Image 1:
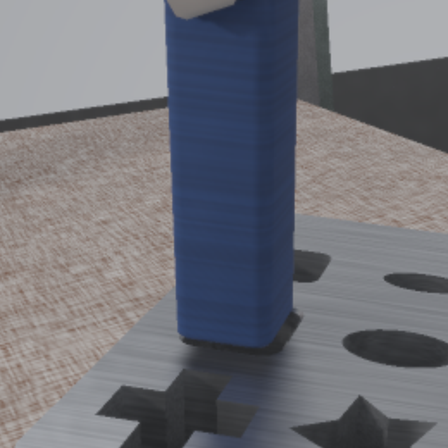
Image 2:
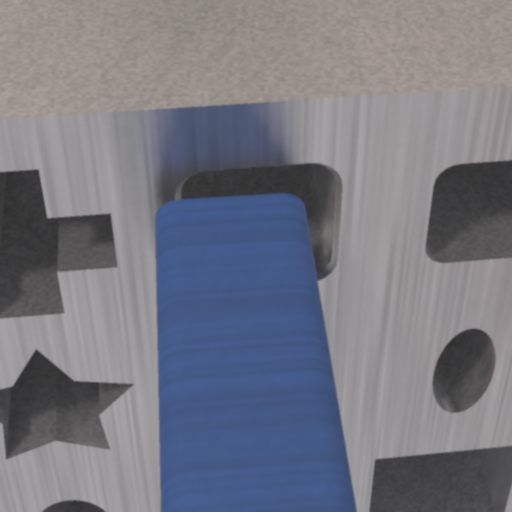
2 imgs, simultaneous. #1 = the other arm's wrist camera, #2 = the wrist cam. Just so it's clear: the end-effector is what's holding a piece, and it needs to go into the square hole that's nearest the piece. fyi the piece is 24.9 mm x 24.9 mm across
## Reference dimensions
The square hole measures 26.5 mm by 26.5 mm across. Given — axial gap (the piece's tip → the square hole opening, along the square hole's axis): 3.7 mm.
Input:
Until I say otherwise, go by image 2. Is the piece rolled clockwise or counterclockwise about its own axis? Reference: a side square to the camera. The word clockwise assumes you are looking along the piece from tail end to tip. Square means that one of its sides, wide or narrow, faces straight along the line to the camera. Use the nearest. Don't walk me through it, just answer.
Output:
clockwise
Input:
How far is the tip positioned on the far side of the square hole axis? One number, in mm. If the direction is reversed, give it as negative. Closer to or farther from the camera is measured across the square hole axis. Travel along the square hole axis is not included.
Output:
0
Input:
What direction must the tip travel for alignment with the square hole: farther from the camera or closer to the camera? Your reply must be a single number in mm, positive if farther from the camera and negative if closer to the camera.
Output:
0
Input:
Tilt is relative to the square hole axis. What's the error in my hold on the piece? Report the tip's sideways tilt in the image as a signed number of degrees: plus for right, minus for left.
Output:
2°
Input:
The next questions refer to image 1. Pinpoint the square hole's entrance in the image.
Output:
[243, 325]
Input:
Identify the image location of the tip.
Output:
[237, 321]
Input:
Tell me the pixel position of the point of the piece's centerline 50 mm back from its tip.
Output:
[235, 142]
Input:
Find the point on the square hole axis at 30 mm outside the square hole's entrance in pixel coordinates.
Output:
[244, 223]
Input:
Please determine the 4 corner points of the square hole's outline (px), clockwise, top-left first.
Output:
[215, 297], [304, 310], [275, 356], [176, 341]
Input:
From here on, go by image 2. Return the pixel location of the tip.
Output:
[231, 247]
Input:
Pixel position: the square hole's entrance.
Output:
[259, 230]
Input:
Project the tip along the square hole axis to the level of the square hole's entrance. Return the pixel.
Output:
[229, 232]
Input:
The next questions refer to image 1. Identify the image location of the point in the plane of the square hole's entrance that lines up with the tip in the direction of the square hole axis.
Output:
[237, 334]
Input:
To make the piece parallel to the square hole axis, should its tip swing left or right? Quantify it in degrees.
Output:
0°
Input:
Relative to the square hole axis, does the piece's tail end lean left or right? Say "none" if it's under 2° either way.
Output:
none
